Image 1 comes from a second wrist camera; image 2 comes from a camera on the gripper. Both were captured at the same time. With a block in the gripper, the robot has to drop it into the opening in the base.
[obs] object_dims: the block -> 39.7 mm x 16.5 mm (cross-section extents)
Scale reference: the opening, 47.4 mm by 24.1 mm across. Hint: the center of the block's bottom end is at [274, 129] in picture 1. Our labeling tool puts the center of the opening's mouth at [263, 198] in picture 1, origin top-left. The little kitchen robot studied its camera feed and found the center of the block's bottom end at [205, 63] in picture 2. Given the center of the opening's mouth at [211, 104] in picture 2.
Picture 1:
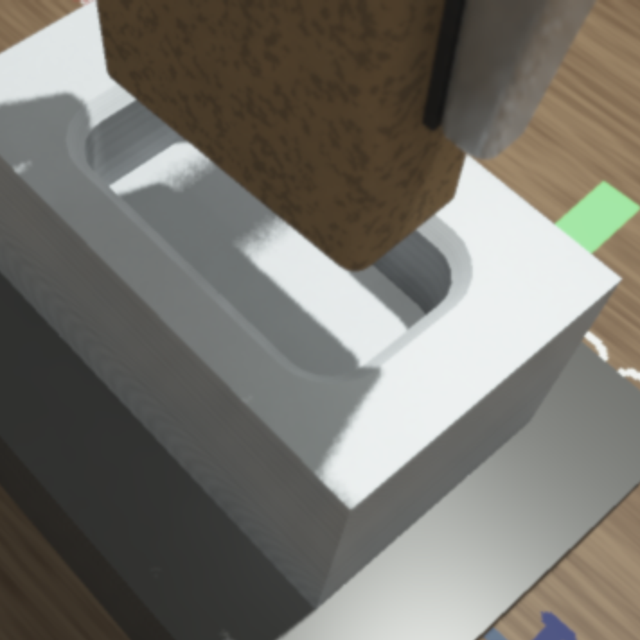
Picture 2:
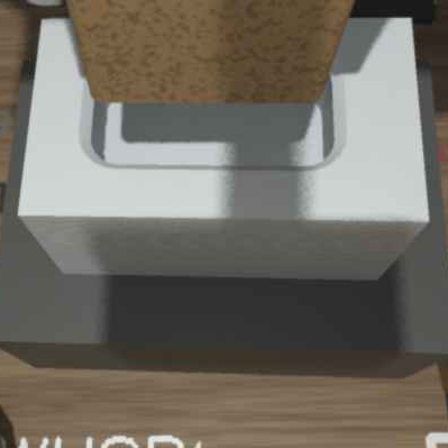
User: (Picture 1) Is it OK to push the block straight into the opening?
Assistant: Yes. It's lined up and straight, so guide it straight in.
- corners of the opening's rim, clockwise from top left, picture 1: [62, 132], [210, 41], [477, 268], [326, 386]
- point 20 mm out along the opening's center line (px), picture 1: [272, 71]
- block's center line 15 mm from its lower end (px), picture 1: [278, 13]
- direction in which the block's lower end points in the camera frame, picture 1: [0.01, 0.46, 0.89]
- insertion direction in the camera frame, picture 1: [-0.02, 0.44, 0.90]
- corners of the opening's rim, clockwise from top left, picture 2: [96, 51], [332, 51], [337, 161], [86, 159]
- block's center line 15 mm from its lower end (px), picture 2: [207, 2]
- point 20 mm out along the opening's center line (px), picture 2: [211, 37]
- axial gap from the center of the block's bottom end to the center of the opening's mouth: 12.7 mm
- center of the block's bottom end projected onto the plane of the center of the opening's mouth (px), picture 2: [206, 103]
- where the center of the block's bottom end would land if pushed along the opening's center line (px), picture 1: [268, 204]

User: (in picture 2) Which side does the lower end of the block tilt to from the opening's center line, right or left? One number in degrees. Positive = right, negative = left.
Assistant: -2.2

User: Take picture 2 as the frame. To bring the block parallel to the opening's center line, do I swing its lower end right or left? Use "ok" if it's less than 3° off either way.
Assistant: ok
